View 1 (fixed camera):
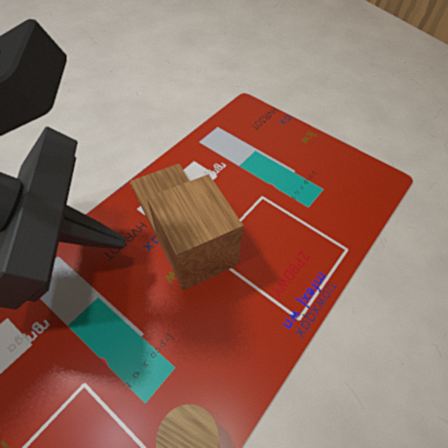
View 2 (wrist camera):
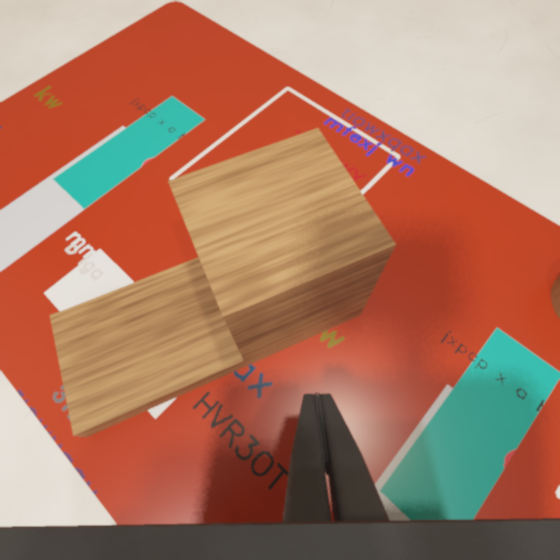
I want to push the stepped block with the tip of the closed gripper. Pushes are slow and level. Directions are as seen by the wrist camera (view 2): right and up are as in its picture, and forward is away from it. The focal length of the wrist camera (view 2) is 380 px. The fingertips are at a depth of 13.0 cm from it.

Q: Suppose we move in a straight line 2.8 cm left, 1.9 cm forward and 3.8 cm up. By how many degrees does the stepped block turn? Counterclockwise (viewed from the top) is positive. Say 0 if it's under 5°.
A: -16

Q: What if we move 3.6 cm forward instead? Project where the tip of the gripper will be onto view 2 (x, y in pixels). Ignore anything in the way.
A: [309, 373]

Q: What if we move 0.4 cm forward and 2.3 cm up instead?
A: [315, 330]
